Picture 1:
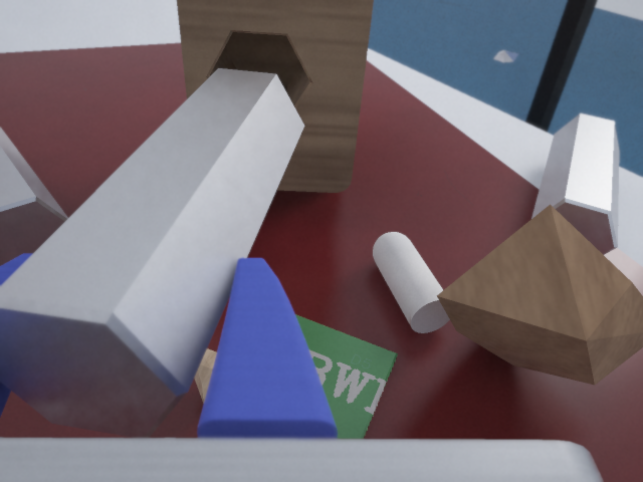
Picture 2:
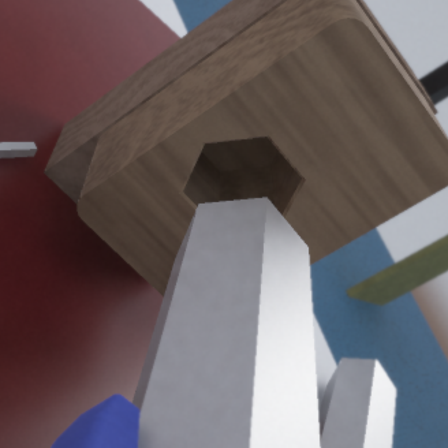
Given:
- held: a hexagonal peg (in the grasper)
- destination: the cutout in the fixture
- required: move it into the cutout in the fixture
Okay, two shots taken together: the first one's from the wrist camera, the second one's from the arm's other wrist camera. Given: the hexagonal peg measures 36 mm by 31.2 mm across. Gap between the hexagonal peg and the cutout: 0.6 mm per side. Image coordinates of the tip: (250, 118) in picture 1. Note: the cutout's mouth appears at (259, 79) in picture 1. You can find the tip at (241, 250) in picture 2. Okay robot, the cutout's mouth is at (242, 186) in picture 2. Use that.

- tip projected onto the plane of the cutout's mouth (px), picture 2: (238, 186)
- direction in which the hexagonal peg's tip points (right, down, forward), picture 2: [0.10, -0.33, 0.94]
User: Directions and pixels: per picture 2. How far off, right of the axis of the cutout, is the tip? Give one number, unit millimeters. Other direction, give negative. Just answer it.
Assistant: -1.0
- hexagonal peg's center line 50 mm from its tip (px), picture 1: (195, 200)
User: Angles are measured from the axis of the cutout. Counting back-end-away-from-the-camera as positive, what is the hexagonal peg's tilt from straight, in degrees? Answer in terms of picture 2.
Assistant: -9 degrees
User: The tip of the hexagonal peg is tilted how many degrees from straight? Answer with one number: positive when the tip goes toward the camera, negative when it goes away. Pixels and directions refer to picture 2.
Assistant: -9°
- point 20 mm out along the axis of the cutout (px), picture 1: (255, 101)
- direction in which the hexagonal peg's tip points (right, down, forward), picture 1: [0.15, -0.59, 0.79]
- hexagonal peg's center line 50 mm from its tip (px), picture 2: (225, 378)
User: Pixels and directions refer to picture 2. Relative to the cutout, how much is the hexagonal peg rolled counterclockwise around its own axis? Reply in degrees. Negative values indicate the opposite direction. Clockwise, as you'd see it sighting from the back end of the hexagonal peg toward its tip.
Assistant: 1
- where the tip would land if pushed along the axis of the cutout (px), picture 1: (258, 81)
